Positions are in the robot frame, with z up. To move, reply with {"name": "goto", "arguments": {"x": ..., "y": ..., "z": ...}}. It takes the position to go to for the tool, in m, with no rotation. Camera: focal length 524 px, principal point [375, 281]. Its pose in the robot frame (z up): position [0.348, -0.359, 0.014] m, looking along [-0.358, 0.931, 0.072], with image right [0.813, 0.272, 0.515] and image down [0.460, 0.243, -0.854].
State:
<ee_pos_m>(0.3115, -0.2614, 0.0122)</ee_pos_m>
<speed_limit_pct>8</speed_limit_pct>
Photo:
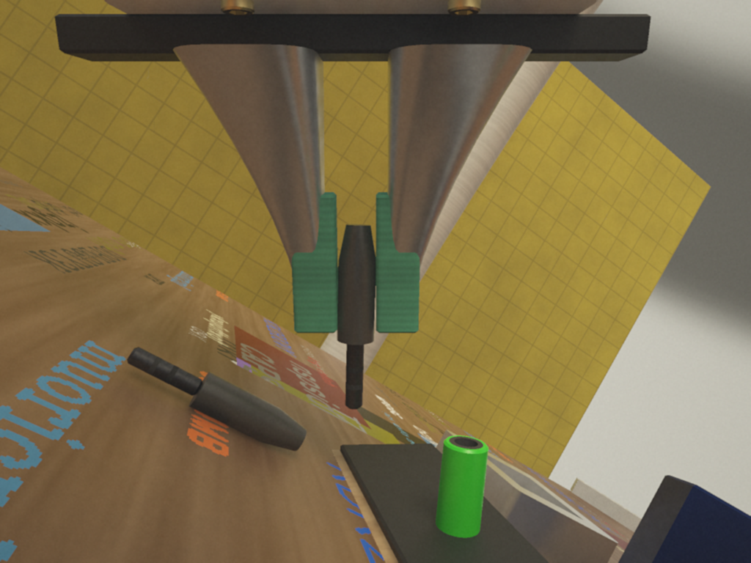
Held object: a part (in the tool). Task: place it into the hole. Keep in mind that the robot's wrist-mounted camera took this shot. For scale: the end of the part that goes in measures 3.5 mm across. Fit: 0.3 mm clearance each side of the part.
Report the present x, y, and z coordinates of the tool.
(0.3115, -0.2614, 0.0122)
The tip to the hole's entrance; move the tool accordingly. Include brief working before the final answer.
Now at (0.3115, -0.2614, 0.0122)
Move by (0.0228, -0.0066, 0.0069)
x: 0.3115 + 0.0228 = 0.3343
y: -0.2614 - 0.0066 = -0.2680
z: 0.0122 + 0.0069 = 0.0191
So: {"name": "goto", "arguments": {"x": 0.3343, "y": -0.2680, "z": 0.0191}}
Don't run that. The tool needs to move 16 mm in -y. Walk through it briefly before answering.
Now at (0.3115, -0.2614, 0.0122)
Move by (0.0000, -0.0160, 0.0000)
x: 0.3115 + 0.0000 = 0.3115
y: -0.2614 - 0.0160 = -0.2774
z: 0.0122 + 0.0000 = 0.0122
So: {"name": "goto", "arguments": {"x": 0.3115, "y": -0.2774, "z": 0.0122}}
